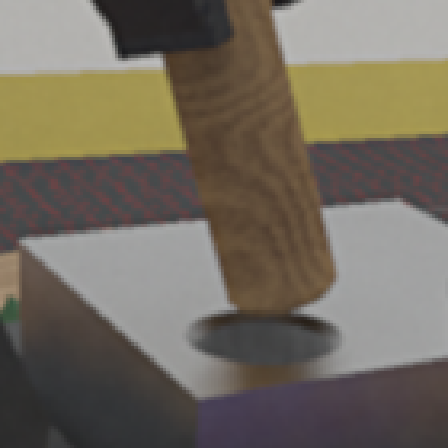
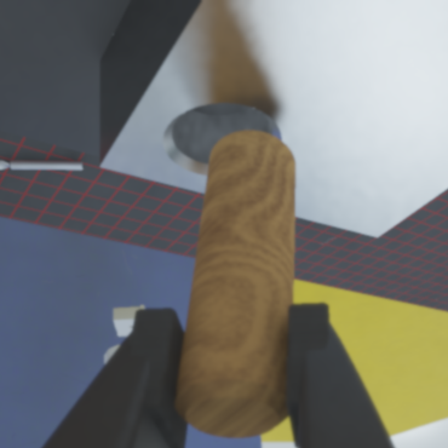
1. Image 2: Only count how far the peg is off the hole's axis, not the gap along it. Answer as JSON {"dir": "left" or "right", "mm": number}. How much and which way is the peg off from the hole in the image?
{"dir": "right", "mm": 6.4}

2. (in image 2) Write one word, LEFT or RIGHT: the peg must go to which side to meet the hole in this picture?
LEFT

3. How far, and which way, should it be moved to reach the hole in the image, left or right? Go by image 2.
6.4 mm left

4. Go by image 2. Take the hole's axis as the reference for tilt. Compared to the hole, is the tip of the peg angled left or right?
Right.

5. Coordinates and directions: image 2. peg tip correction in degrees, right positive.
-7.5

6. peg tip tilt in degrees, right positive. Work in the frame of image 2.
7.5

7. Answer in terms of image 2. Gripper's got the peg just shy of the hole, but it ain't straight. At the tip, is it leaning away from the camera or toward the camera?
Away

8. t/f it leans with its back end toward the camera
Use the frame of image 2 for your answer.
true
